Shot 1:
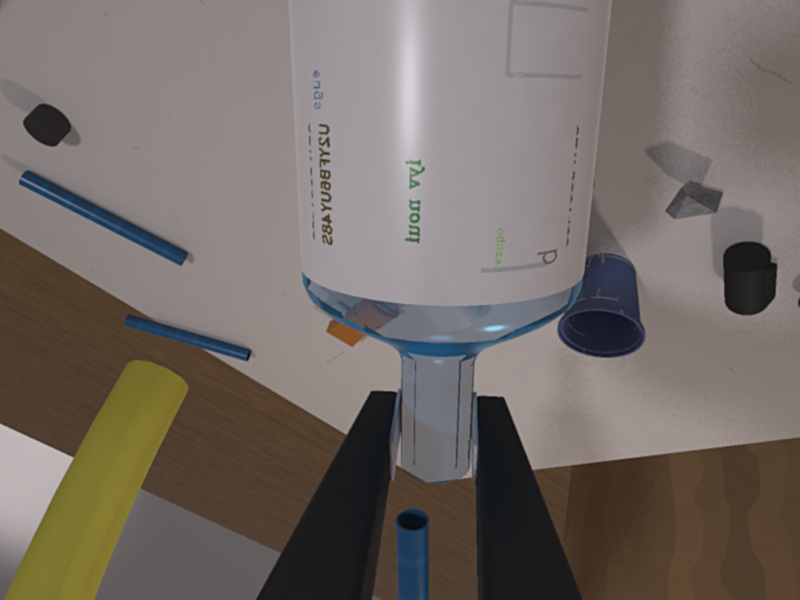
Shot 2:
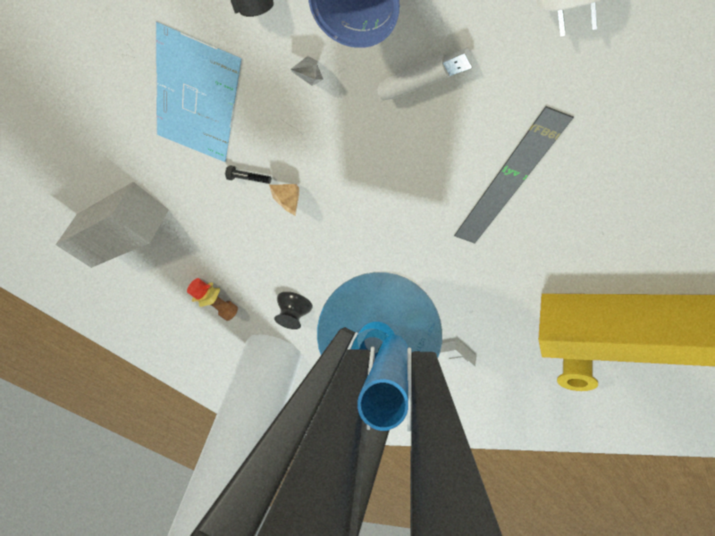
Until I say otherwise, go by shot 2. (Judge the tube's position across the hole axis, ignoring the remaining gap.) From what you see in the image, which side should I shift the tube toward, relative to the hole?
The left
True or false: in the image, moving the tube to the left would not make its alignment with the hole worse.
True
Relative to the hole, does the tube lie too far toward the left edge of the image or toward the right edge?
It lies too far toward the right edge.
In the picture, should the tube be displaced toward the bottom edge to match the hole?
Yes
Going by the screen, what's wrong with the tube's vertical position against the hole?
It's high
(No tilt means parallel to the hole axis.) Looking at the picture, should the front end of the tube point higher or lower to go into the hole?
higher
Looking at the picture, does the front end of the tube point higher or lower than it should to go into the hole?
lower
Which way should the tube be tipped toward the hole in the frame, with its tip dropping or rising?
rising
